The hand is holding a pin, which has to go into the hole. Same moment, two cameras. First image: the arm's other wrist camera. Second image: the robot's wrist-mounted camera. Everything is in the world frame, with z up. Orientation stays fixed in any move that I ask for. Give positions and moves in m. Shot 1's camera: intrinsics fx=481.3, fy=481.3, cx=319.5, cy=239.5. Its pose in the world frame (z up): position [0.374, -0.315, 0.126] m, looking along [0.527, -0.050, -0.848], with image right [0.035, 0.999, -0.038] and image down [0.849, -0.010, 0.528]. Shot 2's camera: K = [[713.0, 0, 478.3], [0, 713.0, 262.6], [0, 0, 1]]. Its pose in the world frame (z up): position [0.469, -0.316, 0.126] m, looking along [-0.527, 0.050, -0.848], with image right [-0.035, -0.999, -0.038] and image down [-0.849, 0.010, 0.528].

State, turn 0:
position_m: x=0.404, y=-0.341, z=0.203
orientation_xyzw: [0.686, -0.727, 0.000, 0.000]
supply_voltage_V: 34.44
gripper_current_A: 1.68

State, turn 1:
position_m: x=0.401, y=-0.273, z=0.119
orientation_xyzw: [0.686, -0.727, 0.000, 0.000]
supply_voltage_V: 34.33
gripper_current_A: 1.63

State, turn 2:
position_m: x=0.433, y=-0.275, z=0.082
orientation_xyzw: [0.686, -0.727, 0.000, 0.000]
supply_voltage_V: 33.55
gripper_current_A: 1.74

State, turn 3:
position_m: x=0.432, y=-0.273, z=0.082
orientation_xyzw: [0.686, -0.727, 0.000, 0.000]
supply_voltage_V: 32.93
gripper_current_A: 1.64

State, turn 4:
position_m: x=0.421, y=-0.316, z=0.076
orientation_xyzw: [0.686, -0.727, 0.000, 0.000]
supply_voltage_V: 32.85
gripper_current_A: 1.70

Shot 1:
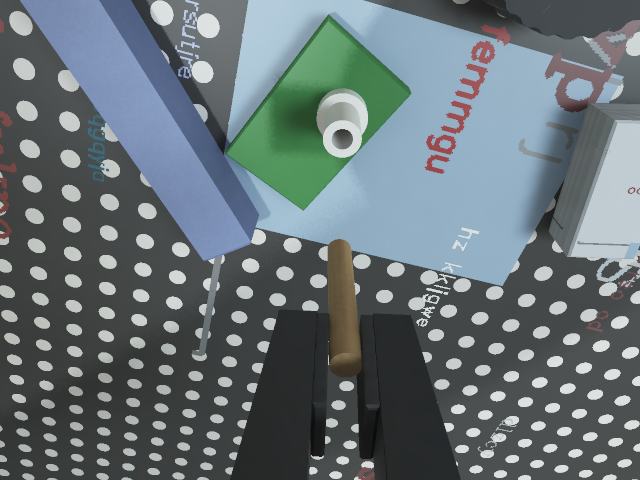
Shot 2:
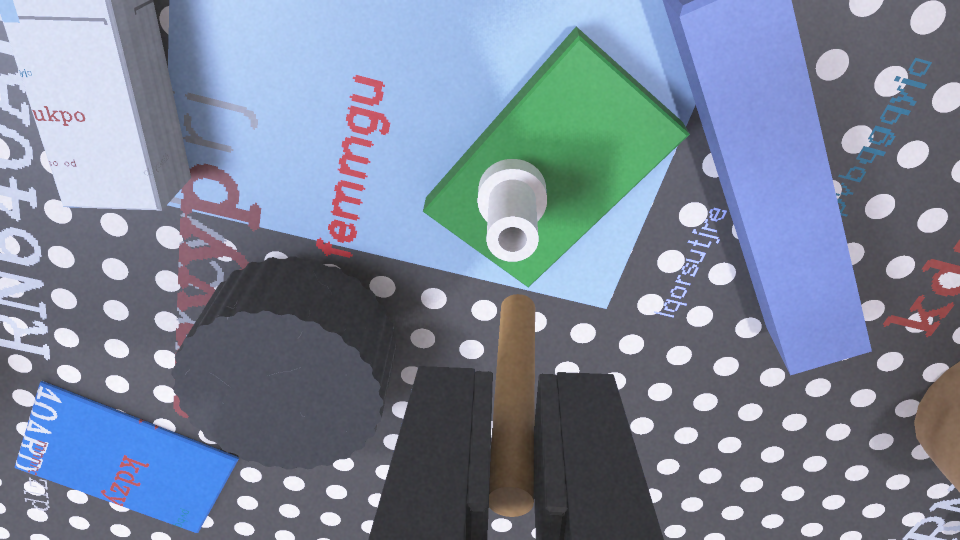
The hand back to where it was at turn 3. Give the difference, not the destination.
x=0.011, y=0.043, z=0.006
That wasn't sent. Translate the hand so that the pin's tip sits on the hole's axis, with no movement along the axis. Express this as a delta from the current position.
x=-0.008, y=0.001, z=0.000
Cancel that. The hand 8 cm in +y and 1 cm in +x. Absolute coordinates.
x=0.431, y=-0.236, z=0.076
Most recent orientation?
[0.686, -0.727, 0.000, 0.000]
